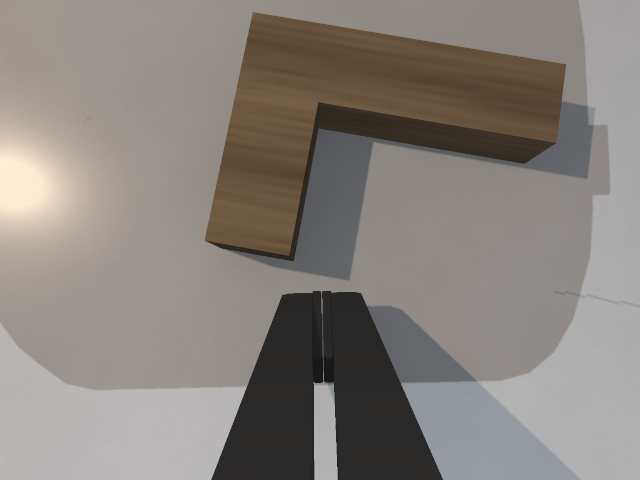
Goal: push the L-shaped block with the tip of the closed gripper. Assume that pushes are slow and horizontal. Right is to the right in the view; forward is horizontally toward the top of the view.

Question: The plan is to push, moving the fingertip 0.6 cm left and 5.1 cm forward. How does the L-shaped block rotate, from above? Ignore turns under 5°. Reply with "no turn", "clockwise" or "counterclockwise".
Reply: clockwise
